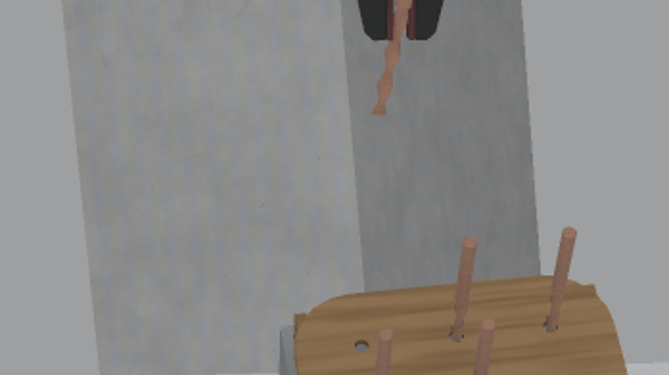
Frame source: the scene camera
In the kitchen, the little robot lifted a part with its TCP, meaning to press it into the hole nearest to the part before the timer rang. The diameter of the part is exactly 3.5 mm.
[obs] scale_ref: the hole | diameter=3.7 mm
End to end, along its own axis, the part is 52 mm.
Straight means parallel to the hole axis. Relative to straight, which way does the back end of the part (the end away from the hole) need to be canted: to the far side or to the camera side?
Camera side

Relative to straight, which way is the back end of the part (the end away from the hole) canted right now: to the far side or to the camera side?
Far side
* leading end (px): x=378, y=113
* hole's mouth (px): x=361, y=345
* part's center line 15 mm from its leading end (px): x=390, y=58
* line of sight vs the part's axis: 54°
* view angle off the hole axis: 35°
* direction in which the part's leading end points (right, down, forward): [-0.13, 0.70, 0.71]
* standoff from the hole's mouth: 88.7 mm
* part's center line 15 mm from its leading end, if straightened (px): x=382, y=67
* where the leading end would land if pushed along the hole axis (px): x=359, y=344
